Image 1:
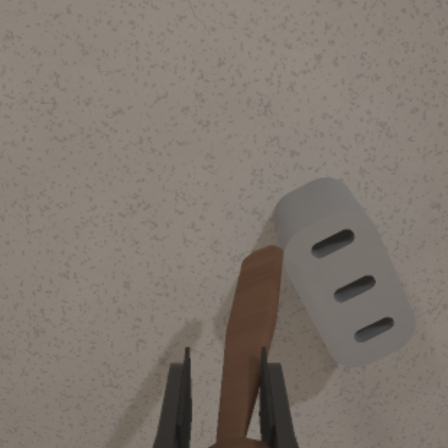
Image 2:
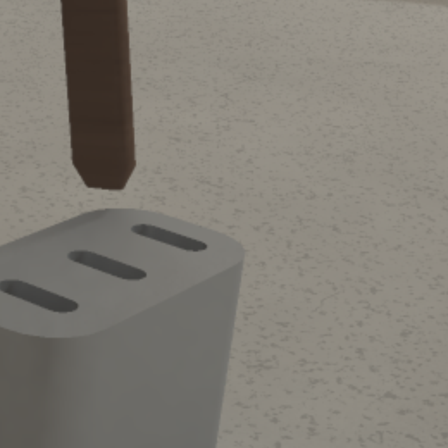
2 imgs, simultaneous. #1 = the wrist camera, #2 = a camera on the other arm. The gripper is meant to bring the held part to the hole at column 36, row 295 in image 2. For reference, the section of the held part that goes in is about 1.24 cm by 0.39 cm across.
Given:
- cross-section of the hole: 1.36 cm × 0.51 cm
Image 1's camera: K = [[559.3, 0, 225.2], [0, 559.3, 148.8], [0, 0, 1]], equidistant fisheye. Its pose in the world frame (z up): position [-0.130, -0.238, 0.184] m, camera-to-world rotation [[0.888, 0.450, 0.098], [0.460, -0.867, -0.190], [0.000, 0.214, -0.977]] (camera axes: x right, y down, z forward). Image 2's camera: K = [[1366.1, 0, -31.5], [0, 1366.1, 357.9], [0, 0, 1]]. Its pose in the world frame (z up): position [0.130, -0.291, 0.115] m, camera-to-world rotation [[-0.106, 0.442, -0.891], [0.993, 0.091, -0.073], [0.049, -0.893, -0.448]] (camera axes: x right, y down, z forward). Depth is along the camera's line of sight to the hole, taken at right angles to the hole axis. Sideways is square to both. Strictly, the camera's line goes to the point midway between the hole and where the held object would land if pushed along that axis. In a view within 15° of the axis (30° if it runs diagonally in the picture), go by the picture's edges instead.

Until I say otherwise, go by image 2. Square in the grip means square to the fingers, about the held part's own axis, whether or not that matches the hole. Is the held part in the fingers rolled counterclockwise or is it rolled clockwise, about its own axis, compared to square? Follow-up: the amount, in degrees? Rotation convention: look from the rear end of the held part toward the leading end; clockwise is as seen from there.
counterclockwise, 27 deg
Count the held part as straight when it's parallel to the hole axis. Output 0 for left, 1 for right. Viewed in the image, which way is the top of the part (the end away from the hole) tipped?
0
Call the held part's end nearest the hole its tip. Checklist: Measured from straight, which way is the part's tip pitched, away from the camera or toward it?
The tip is pitched 5° toward the camera.
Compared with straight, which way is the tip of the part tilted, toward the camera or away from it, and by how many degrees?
Toward the camera, 5°
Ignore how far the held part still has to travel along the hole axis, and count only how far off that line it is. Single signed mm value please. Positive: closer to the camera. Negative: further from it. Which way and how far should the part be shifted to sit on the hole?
44
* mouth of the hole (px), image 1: [374, 329]
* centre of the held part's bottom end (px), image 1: [263, 251]
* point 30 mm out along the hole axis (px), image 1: [399, 385]
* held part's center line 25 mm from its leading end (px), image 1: [255, 299]
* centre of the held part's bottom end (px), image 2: [105, 187]
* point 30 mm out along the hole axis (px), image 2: [52, 88]
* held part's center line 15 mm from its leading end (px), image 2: [99, 99]
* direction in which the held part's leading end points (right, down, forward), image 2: [0.10, 0.93, 0.36]
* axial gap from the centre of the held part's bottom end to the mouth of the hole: 2 mm
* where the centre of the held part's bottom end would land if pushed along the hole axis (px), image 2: [104, 195]
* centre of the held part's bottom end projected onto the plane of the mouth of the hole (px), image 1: [263, 249]
